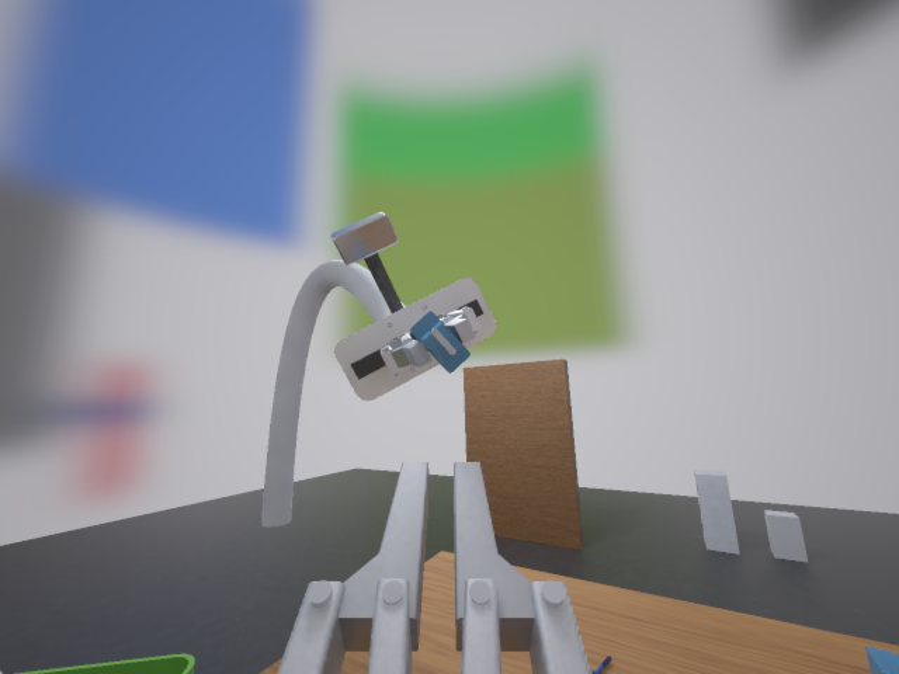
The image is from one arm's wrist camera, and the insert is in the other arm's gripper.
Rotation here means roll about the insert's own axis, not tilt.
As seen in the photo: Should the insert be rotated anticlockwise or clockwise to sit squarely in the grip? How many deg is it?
15 deg clockwise
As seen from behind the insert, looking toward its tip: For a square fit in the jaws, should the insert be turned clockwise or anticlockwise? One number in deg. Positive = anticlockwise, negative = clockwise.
+15
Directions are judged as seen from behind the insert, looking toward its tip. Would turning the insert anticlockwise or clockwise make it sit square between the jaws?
anticlockwise
